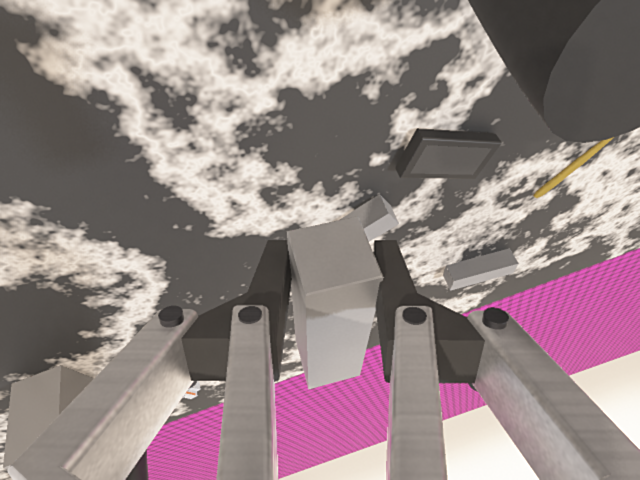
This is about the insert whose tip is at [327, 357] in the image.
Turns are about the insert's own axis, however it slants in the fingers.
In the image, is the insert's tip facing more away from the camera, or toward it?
away
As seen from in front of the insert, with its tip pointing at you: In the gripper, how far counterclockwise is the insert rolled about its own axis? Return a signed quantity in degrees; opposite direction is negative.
-16
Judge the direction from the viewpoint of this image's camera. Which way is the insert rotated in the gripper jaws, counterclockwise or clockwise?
counterclockwise
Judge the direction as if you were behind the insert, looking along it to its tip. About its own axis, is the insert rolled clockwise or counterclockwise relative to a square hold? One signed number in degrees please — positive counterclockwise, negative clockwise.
+16
